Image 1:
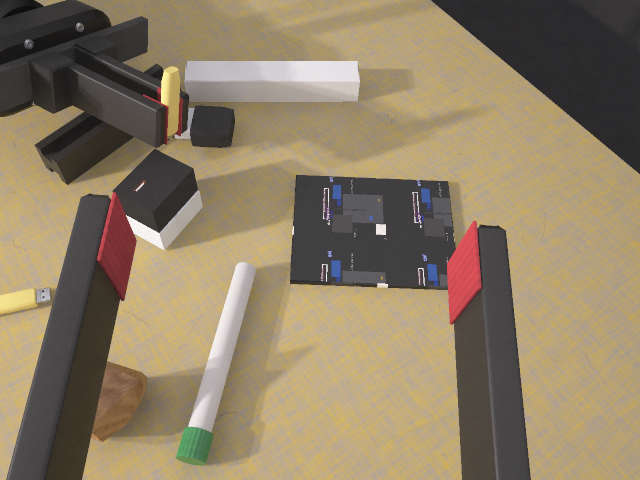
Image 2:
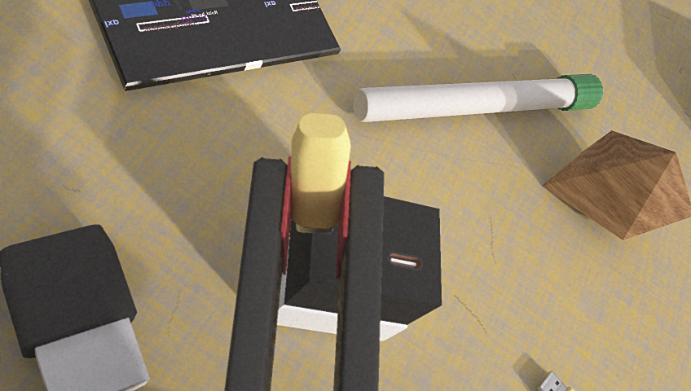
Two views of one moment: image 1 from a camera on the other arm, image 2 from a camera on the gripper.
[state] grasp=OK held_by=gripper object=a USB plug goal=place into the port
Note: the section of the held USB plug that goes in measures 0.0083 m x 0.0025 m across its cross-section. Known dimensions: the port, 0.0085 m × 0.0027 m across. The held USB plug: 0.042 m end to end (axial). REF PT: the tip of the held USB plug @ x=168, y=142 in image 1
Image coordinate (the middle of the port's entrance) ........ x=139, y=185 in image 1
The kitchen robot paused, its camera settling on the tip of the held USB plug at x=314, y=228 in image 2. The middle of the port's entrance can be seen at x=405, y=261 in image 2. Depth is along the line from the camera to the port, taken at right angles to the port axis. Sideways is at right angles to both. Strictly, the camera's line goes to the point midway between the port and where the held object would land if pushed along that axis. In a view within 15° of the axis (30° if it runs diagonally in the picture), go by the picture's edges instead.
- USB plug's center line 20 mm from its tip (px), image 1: x=169, y=109
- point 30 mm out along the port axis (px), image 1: x=126, y=146
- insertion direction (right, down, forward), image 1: [-0.04, 0.55, 0.83]
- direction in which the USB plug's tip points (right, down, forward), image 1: [-0.19, 0.74, 0.64]
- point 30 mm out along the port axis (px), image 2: x=470, y=213
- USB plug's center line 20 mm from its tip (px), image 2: x=317, y=186
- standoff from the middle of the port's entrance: 0.81 cm
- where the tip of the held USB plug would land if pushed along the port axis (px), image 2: x=302, y=241
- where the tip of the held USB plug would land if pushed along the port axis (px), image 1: x=171, y=153
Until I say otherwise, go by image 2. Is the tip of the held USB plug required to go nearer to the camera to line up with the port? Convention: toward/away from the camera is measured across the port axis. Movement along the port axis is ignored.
no
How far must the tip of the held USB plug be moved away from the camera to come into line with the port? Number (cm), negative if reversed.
1.78
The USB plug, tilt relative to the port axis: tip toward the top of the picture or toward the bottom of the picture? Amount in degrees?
13 degrees down
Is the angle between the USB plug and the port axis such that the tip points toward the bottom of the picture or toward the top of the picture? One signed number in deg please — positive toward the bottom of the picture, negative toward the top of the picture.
13
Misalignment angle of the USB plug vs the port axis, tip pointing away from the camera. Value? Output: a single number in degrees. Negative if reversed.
12
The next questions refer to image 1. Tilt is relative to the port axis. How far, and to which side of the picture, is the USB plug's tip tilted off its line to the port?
14° to the left
